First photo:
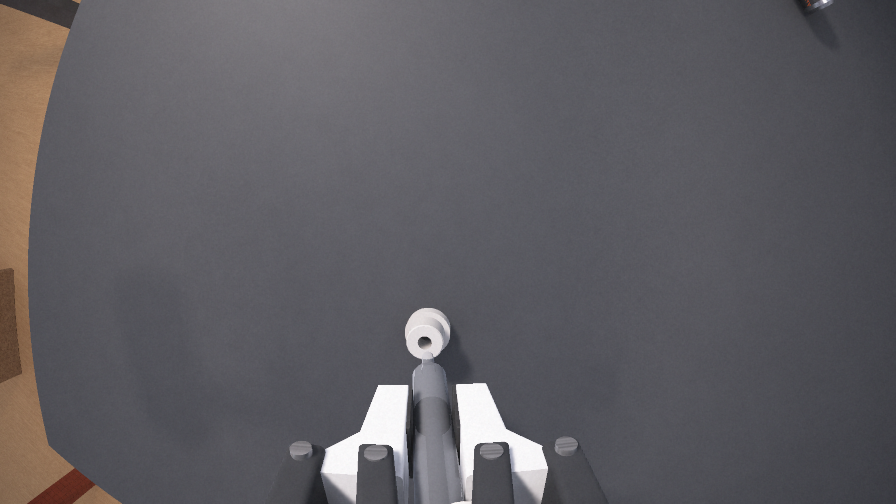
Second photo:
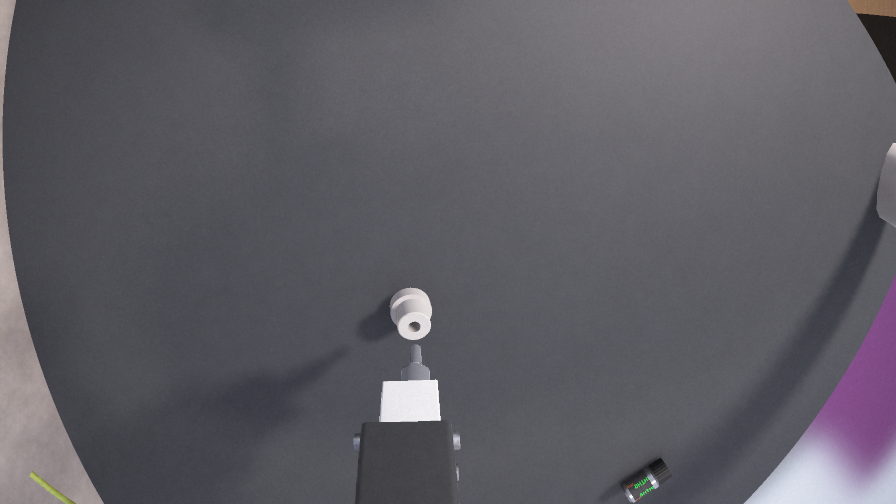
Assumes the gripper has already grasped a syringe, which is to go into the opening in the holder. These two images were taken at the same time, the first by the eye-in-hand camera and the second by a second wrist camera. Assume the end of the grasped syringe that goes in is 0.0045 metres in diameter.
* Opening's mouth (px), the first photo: (424, 342)
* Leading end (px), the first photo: (427, 356)
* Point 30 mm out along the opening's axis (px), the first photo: (414, 377)
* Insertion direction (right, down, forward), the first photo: [0.04, -0.12, 0.99]
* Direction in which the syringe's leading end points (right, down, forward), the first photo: [-0.08, -0.25, 0.96]
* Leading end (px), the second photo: (415, 347)
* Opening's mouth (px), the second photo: (414, 327)
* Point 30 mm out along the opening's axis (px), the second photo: (424, 377)
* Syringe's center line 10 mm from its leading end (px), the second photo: (415, 367)
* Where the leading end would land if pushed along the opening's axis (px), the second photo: (412, 331)
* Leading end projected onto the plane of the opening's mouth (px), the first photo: (430, 345)
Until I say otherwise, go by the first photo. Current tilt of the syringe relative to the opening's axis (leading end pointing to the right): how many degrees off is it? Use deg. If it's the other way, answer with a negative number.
-9
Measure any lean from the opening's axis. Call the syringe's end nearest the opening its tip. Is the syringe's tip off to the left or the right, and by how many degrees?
The left, 9°
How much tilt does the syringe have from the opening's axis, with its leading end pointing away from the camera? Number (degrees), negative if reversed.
-6
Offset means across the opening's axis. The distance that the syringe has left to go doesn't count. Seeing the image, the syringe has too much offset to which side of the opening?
The right
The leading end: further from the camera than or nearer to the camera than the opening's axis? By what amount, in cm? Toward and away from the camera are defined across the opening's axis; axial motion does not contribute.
0.0 cm
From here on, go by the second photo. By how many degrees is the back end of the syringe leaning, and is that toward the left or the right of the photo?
8°, toward the left.
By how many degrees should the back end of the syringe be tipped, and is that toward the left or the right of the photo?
8°, toward the right.
